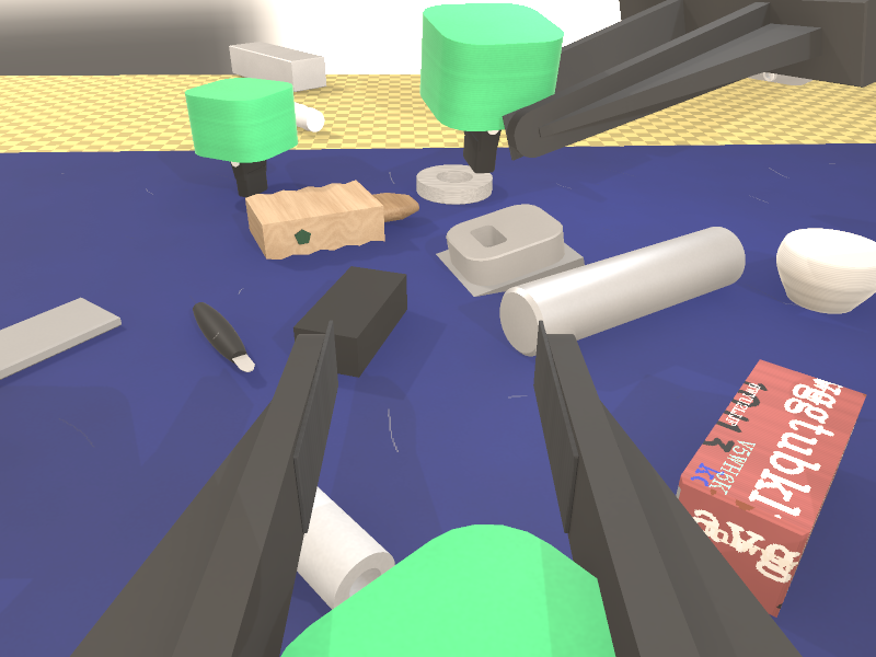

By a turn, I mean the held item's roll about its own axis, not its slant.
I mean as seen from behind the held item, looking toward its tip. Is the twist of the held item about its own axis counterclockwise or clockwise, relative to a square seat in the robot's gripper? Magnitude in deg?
clockwise, 5.4°
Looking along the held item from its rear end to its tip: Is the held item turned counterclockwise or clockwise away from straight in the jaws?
clockwise
